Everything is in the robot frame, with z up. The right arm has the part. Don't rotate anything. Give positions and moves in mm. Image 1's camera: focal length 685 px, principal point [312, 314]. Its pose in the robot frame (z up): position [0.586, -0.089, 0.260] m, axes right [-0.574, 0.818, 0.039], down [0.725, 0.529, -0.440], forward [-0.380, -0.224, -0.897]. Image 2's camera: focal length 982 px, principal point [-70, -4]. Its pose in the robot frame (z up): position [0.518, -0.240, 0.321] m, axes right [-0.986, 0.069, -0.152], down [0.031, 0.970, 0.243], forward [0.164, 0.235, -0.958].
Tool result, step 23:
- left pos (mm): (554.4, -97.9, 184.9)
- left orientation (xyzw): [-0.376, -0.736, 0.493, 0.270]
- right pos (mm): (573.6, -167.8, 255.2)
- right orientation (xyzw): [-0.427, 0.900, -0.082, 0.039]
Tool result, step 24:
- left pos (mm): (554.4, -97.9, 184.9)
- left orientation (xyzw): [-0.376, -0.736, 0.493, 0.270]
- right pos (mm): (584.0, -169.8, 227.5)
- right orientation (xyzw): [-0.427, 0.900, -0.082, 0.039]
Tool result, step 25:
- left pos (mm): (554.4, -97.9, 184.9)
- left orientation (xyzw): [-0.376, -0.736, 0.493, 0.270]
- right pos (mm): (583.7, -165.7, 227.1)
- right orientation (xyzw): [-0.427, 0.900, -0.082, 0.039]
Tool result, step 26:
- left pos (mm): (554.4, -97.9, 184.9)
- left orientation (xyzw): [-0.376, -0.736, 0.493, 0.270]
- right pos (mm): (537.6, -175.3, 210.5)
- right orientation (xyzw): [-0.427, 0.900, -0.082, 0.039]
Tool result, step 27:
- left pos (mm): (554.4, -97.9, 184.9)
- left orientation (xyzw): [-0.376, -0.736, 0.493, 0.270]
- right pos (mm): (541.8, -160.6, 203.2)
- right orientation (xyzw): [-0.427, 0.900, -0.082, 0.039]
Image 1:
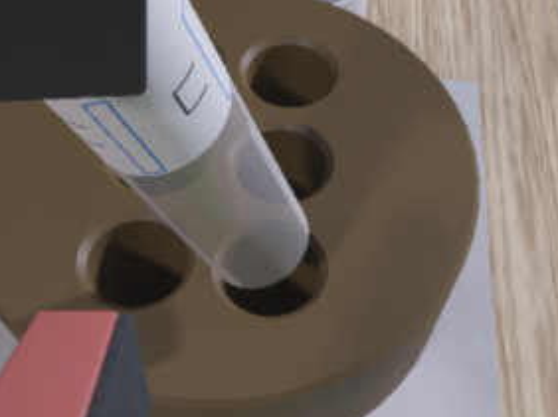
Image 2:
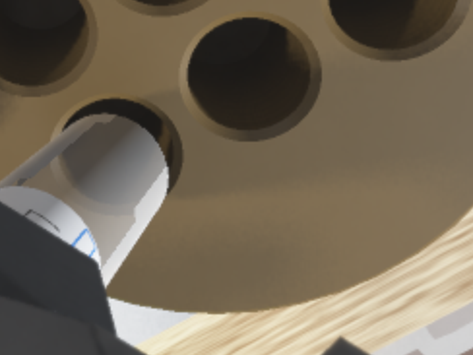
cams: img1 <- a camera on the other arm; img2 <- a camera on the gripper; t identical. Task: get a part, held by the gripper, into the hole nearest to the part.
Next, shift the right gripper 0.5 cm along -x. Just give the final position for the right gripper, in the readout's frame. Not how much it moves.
(536.8, -160.6, 203.2)
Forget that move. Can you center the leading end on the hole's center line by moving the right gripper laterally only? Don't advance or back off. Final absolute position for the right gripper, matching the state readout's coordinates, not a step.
(540.3, -158.4, 203.2)
